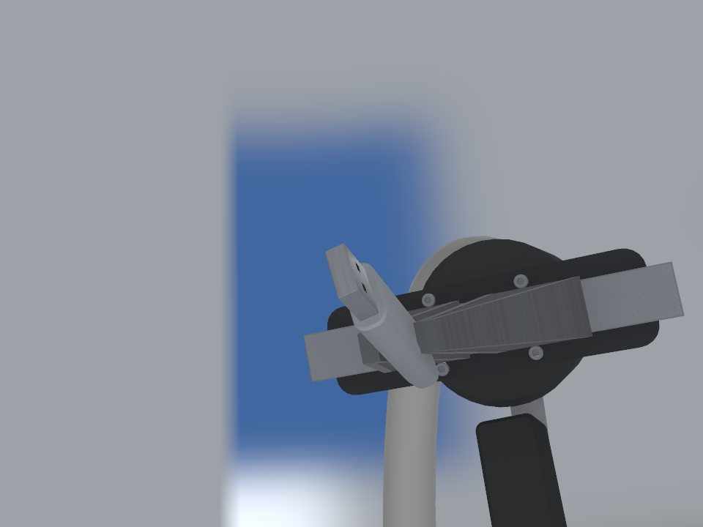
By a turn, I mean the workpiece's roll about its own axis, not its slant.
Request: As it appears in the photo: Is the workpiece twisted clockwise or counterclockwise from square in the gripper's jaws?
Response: Counterclockwise
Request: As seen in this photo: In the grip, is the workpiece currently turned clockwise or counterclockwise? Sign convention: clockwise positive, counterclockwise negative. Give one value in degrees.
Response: -14
